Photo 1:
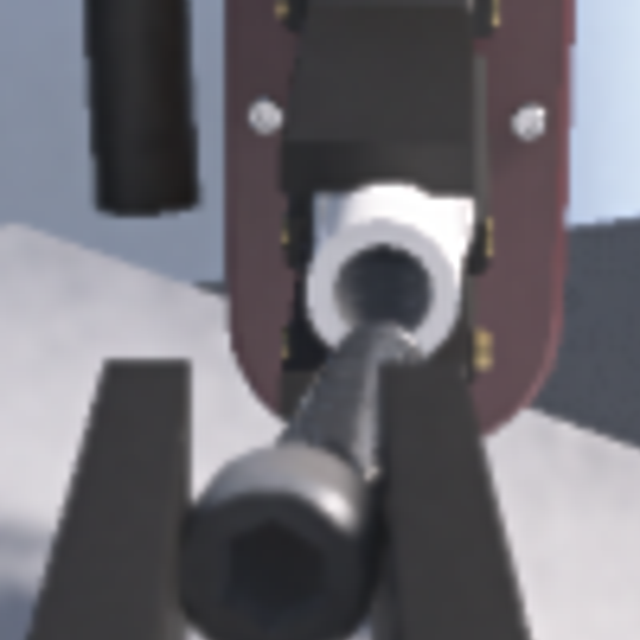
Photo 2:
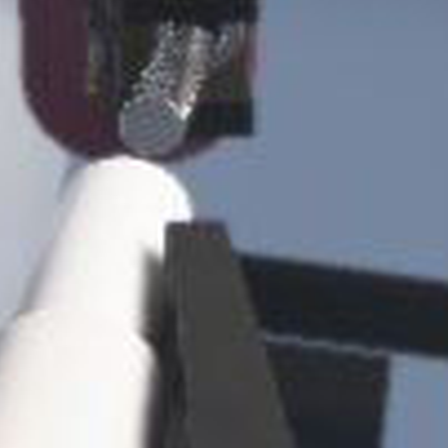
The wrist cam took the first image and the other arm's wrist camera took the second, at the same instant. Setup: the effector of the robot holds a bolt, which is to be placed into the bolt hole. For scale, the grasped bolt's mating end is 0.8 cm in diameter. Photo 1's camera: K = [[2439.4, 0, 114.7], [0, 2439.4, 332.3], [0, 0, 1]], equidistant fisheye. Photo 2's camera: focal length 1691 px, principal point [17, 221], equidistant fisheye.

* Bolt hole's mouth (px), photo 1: [383, 293]
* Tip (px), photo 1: [378, 367]
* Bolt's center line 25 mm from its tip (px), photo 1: [339, 443]
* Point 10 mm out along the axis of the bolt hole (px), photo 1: [380, 318]
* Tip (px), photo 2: [151, 126]
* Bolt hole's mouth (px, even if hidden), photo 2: [125, 219]
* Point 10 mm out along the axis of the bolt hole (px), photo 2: [136, 182]
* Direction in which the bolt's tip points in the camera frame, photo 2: [-0.22, 0.34, -0.92]
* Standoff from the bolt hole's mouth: 0.026 m
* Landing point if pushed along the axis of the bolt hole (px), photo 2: [123, 217]
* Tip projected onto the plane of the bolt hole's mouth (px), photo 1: [386, 295]

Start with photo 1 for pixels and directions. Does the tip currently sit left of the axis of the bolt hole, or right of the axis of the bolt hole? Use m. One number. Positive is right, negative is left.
0.000

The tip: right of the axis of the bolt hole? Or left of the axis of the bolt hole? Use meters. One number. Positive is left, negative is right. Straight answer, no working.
0.000

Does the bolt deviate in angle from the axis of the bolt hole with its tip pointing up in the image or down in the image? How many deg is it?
1.9° down

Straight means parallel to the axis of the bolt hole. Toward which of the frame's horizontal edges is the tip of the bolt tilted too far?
Toward the bottom edge

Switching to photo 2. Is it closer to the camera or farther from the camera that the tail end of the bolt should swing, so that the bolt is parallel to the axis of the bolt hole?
Closer
